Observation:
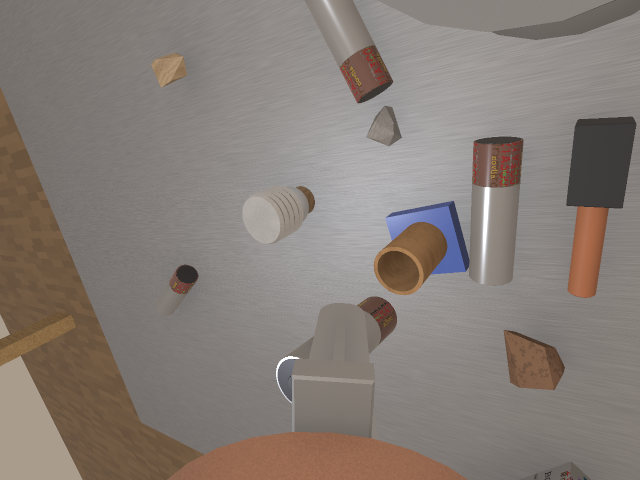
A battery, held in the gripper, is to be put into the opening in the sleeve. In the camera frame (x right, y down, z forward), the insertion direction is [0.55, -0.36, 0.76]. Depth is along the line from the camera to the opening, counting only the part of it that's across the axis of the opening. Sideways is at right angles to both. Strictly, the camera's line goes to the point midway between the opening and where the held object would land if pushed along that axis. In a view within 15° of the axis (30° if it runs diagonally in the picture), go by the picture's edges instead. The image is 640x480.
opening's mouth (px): (397, 271)
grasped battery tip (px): (378, 315)
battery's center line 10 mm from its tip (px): (369, 322)
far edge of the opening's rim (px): (386, 284)
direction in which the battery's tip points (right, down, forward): [0.54, -0.20, 0.82]
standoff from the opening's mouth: 5.4 mm
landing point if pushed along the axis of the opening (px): (382, 310)
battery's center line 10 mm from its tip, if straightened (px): (369, 325)
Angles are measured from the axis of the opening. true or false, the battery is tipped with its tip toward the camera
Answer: false
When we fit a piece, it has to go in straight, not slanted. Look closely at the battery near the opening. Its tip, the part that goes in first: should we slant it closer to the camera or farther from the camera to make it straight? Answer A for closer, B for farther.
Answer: A
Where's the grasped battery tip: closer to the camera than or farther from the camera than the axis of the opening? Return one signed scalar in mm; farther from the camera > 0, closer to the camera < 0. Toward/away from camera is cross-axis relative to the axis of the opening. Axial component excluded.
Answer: 25.1
